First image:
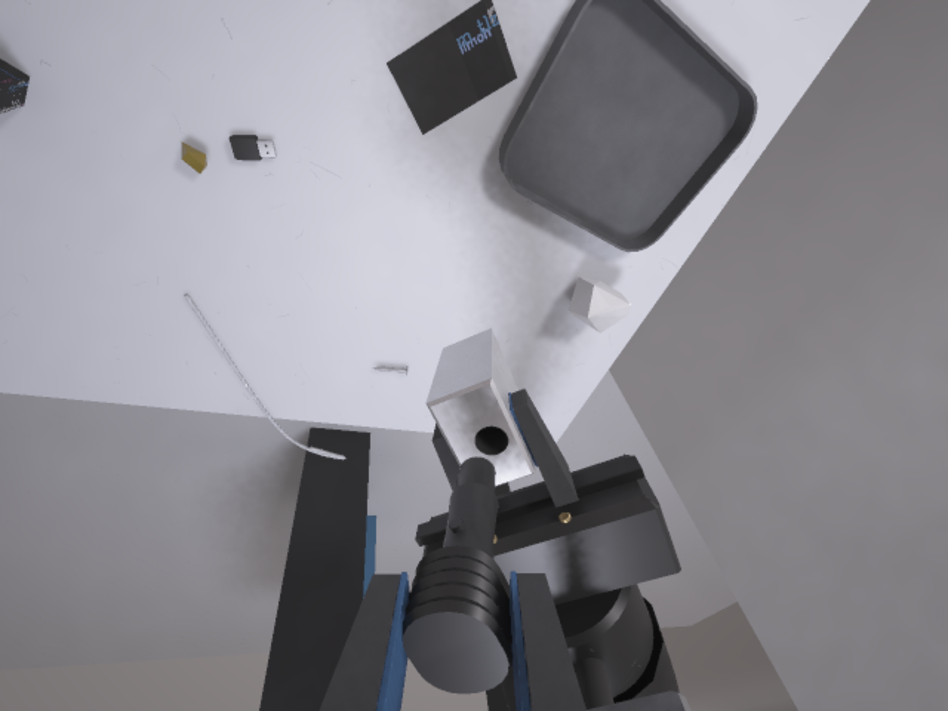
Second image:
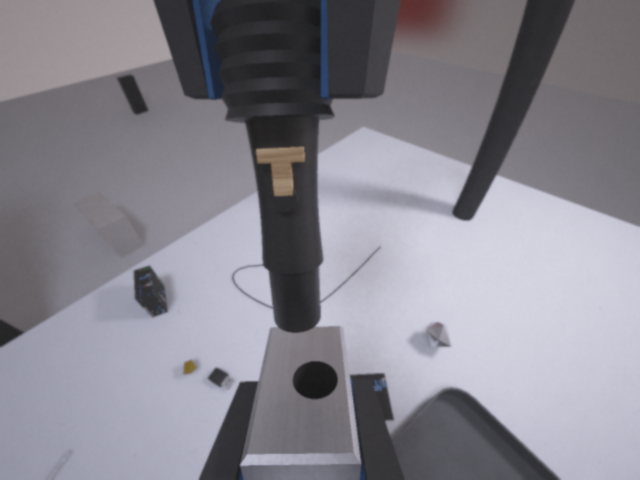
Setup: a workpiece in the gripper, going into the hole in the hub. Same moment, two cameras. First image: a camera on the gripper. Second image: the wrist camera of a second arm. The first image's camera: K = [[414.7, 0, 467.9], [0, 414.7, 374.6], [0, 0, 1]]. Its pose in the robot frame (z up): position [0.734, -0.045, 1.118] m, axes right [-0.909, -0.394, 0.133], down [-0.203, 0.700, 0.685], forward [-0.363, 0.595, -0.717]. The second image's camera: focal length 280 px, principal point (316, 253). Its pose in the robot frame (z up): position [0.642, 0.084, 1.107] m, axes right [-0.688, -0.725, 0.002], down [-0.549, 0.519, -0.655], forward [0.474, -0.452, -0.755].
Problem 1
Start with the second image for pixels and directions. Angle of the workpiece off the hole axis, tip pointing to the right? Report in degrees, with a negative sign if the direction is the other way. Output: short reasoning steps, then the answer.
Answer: Tip at (297, 318)
50 mm back along its center line: (281, 111)
If it were straight, that would be at (284, 111)
The difference has a component of 3.3 px to the left
At about 5.12 px/mm, that's 3.3 / 5.12 = 0.6 mm
Its rear end leans asin(0.6 / 50) = 1° that way, so its tip points to the right
Answer: +1

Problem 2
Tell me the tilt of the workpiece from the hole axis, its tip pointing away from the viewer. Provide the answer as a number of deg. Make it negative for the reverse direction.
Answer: -4

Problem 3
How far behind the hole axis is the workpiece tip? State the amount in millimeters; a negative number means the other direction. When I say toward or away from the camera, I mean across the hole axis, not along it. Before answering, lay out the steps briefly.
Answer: The second image: tip at (297, 318), hole at (315, 378)
The first image: tip at (477, 471), hole at (491, 441)
Let g be the gap along the axis, d the offset away from the second image's camera, and s the offset to the right in the second image
s ≈ -4.1 mm
In the second image it looks 15.0 mm out along the axis: 0.64 g + 0.77 d + 0.03 s = 15.0
In the first image it looks 10.5 mm out along the axis: 0.54 g - 0.76 d - 0.38 s = 10.5
Solving: g = 20.4 mm, d = 2.7 mm
Answer: +2.7
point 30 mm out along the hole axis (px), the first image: (491, 491)
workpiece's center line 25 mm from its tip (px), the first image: (471, 520)
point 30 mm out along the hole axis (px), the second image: (312, 294)
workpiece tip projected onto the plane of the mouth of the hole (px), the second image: (301, 372)
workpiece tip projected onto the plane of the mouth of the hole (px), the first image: (479, 439)

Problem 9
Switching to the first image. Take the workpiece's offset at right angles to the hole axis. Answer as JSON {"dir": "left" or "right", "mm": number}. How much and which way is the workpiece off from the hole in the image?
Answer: {"dir": "left", "mm": 4.9}
